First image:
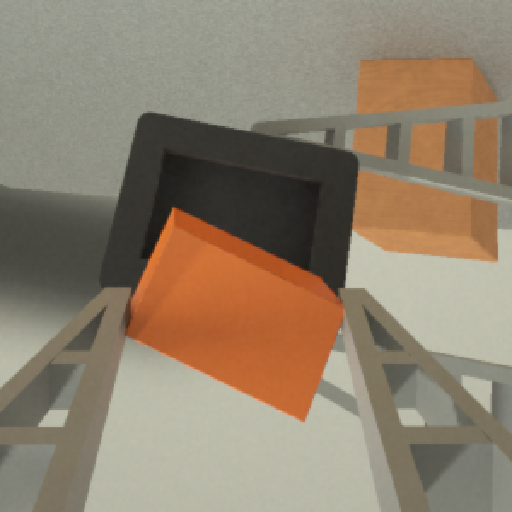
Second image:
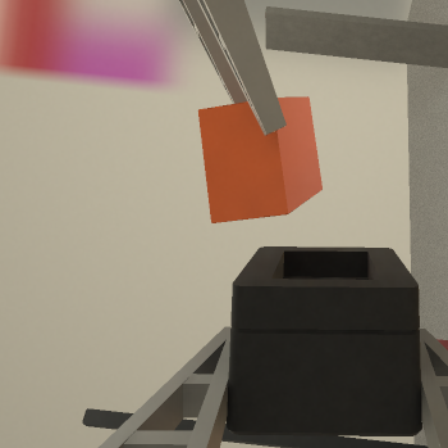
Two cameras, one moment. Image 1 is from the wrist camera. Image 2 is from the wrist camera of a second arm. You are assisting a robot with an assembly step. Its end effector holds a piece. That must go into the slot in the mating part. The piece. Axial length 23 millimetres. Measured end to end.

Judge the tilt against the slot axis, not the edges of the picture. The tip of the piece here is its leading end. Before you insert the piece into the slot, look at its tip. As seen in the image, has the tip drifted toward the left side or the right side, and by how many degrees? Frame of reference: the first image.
The left side, 3 degrees
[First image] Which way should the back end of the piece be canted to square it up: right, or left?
It should be canted left.
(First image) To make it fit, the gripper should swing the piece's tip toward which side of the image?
Right
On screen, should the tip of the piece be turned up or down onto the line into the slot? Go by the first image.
down
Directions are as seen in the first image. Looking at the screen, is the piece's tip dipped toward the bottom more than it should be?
No
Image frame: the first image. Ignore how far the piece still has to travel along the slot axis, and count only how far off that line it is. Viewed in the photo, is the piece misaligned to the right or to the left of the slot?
Left
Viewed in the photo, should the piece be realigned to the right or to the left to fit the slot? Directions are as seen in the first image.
Right
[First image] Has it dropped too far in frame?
Yes
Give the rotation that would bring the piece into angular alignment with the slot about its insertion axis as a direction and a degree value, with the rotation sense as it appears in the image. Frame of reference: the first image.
anticlockwise 13 deg
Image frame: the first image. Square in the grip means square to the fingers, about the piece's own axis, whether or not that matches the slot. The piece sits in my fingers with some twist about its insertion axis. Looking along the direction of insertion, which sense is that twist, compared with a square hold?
Clockwise
